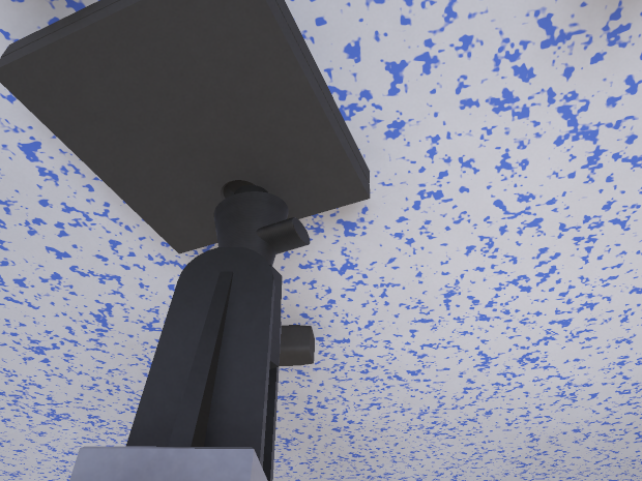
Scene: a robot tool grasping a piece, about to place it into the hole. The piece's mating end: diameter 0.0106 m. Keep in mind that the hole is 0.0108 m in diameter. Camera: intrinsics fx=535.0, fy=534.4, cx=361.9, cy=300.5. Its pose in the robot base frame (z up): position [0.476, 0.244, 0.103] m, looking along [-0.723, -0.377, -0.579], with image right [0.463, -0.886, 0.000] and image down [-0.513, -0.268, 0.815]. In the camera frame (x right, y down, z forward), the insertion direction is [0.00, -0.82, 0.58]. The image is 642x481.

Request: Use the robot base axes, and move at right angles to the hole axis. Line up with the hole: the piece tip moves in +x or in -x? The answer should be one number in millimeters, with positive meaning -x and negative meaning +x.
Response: 1.4
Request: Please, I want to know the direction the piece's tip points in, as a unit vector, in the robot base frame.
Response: [0.03, 0.07, -1.00]
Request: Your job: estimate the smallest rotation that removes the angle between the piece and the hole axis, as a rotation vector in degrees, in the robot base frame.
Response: [-4, 2, 0]
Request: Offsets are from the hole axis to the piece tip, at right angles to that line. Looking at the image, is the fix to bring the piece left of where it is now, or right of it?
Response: The fix is to bring it left.
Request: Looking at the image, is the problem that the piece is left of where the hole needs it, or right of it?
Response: It's right of it.
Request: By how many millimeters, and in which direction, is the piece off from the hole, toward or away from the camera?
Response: 0.9 mm toward the camera
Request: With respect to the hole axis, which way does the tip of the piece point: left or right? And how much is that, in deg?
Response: left, 4°
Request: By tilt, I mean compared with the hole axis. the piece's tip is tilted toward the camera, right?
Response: yes
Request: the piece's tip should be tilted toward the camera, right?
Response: no
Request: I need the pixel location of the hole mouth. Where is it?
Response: (242, 196)
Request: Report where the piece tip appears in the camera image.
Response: (252, 197)
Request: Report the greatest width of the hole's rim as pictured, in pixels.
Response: 39 px
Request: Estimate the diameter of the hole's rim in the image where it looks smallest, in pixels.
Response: 27 px
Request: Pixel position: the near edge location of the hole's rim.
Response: (244, 182)
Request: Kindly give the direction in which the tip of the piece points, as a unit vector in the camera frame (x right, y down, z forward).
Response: [-0.05, -0.85, 0.53]
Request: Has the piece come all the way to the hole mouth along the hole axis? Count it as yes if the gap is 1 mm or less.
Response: yes
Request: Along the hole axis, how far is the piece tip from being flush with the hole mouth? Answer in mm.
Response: 0.5 mm
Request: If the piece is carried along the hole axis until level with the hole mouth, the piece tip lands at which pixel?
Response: (252, 196)
